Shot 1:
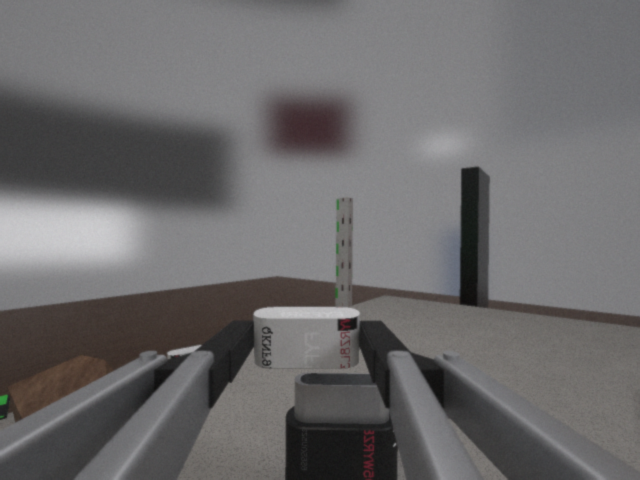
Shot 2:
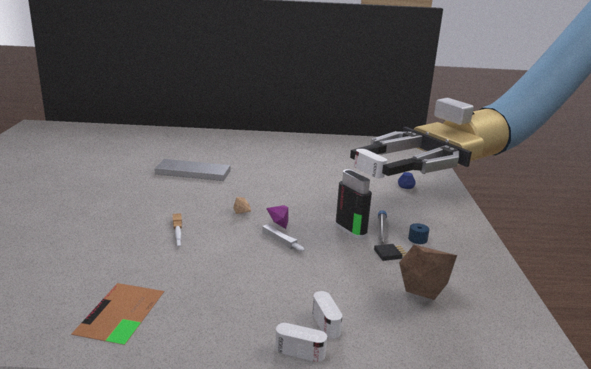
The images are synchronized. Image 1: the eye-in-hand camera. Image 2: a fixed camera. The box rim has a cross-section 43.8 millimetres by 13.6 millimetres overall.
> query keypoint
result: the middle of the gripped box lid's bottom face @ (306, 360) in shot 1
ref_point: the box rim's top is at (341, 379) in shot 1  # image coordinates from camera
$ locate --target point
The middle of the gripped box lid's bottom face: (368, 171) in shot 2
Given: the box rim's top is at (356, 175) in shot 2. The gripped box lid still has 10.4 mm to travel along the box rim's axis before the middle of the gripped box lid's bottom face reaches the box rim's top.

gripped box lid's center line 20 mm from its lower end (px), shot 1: (306, 316)
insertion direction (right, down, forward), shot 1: [-0.01, 1.00, 0.00]
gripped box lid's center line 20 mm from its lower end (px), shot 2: (371, 156)
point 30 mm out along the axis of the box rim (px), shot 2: (358, 153)
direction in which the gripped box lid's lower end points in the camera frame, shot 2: [-0.10, 0.92, 0.37]
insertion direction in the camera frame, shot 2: [-0.04, 0.92, 0.40]
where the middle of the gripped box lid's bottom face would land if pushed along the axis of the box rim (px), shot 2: (367, 179)
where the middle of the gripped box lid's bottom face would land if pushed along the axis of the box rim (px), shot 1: (306, 383)

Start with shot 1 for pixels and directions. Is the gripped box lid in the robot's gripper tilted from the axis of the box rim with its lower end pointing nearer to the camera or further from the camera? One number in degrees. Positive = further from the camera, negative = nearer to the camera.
4

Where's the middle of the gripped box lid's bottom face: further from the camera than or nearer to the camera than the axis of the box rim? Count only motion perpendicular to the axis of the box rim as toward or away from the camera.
nearer

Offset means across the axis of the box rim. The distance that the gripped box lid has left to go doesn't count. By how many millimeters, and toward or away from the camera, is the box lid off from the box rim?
4.9 mm toward the camera.

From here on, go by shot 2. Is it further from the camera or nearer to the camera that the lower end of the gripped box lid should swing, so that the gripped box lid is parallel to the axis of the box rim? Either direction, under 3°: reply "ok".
ok

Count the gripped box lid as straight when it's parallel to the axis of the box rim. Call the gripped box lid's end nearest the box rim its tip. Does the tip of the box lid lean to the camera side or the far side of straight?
It leans to the camera side, by 2°.

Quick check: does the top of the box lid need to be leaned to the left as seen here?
Yes.
